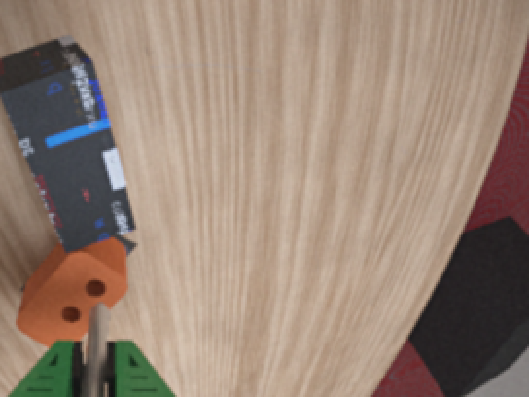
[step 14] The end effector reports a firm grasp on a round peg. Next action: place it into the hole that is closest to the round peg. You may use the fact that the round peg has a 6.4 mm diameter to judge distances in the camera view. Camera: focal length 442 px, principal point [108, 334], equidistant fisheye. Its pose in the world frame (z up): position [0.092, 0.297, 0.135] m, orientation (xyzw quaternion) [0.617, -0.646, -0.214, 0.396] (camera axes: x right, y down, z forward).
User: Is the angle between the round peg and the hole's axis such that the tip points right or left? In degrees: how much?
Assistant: 2° right

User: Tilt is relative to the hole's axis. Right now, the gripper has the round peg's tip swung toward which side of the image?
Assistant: Right

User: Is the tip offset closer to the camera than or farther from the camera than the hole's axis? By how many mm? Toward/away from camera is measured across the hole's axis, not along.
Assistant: 3.4 mm closer

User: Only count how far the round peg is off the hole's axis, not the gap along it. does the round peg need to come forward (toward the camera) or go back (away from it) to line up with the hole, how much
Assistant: back, 3.4 mm

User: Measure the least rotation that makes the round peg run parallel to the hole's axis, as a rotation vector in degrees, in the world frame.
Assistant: [2, 4, -1]

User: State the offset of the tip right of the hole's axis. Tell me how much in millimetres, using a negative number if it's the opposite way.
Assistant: 1.9

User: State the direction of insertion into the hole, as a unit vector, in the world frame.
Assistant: [-0.19, -0.26, -0.95]

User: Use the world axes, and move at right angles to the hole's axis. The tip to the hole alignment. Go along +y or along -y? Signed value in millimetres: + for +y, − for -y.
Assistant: 1.9

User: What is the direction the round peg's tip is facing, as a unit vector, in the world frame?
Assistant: [-0.12, -0.30, -0.95]
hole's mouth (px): [95, 288]
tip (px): [100, 305]
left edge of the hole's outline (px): [84, 288]
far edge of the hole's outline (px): [95, 297]
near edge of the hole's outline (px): [95, 279]
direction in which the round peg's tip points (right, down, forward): [0.04, -0.69, 0.72]
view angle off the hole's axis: 34°
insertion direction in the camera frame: [0.01, -0.64, 0.77]
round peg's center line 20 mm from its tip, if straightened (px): [99, 345]
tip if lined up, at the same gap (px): [94, 313]
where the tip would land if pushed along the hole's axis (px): [101, 280]
